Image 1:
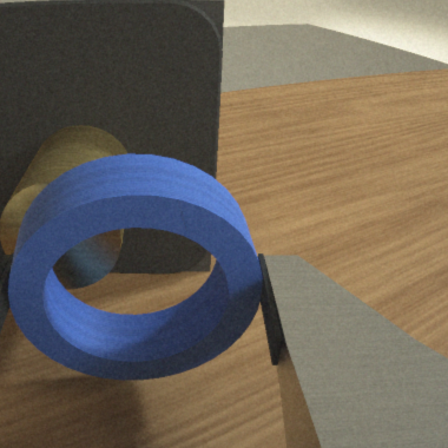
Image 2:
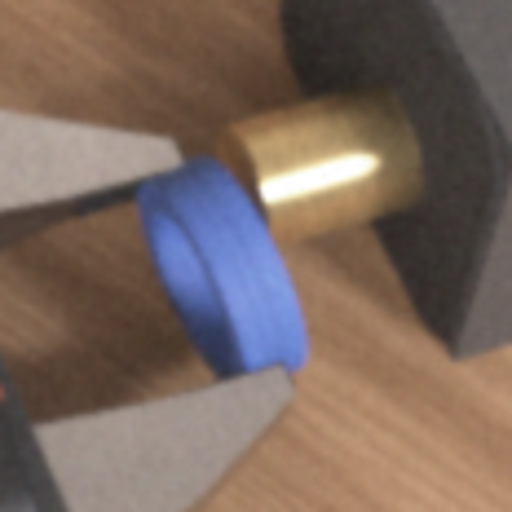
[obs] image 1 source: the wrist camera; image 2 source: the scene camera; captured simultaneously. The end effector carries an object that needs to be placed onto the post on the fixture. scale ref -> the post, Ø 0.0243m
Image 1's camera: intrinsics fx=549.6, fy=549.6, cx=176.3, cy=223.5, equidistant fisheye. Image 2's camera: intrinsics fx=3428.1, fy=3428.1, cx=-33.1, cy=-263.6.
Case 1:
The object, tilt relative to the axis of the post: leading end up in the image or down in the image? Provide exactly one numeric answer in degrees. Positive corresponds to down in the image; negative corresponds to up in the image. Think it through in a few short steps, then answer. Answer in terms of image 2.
Leading end at (250, 261)
10 mm back along its center line: (202, 284)
If it were straight, that would be at (200, 276)
The difference has a component of 7.8 px down in the image
At about 5.52 px/mm, that's 7.8 / 5.52 = 1.4 mm
Its tail end leans asin(1.4 / 10) = 8° that way, so its leading end points up in the image
Answer: -8
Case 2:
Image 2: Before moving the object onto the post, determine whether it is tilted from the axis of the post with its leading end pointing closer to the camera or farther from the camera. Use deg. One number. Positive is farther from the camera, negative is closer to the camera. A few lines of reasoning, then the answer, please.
If it were straight, the object would be seen about 72° from end-on
It's seen about 76° from end-on
Its tail end leans 76 - 72 = 4° farther from the camera, so its leading end points closer to the camera
Answer: -4
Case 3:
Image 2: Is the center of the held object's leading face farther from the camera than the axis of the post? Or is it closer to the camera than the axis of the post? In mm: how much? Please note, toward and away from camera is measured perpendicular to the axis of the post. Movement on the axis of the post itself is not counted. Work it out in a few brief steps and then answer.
Image 2: leading end at (250, 261), post at (242, 188)
Image 1: leading end at (133, 255), post at (59, 238)
Let g be the gap along the axis, d the offset away from image 2's camera, and s the offset downward in image 2
s ≈ 13.2 mm
In image 2 it looks 2.4 mm out along the axis: 0.95 g + 0.3 d = 2.4
In image 1 it looks -1.7 mm out along the axis: 0.55 g + 0.83 d + 0.1 s = -1.7
Solving: g = 4.6 mm, d = -6.7 mm
Answer: 6.7 mm closer
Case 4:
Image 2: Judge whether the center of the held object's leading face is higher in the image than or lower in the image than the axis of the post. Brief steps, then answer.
Leading end at (250, 261), post at (242, 188)
Gap along the axis ≈ 4.7 mm
Pushed straight on, it lands at (274, 254)
Its miss has a component of 72.0 px down in the image
Scale that way ≈ 5.44 px/mm
Offset = 72.0 / 5.44 = 13.2 mm
Answer: lower
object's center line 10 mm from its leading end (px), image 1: (135, 292)
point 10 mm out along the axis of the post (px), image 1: (49, 267)
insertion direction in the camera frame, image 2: [0.94, -0.23, 0.26]
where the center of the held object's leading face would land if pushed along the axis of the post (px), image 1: (135, 242)
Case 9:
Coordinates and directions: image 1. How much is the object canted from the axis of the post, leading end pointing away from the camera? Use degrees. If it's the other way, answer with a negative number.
-5
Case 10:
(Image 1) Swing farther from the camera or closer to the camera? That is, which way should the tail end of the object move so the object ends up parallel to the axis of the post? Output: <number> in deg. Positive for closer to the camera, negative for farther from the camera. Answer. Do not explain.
+5
